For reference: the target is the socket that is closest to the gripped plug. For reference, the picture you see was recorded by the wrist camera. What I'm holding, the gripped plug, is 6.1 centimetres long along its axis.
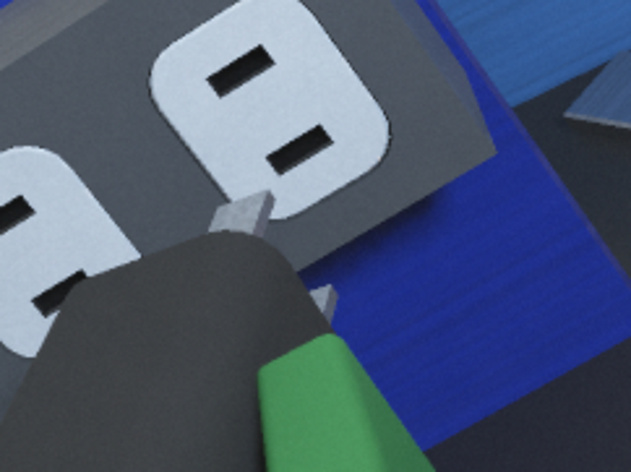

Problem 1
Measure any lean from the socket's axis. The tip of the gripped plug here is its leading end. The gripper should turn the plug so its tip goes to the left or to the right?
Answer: So the tip goes to the left.
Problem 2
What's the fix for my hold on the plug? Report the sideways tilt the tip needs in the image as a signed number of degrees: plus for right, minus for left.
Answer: -16°
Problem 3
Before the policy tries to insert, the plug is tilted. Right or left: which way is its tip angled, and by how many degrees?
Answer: Right, 16 degrees
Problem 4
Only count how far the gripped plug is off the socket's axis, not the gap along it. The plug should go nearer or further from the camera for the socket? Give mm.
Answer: Nearer, 3 mm.
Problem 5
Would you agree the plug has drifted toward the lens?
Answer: No
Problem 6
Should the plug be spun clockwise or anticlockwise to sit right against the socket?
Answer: anticlockwise
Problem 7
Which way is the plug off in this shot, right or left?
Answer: It's off to the left.
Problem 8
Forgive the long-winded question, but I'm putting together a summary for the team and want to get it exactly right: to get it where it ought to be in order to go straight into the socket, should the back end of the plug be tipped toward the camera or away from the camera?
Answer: Toward
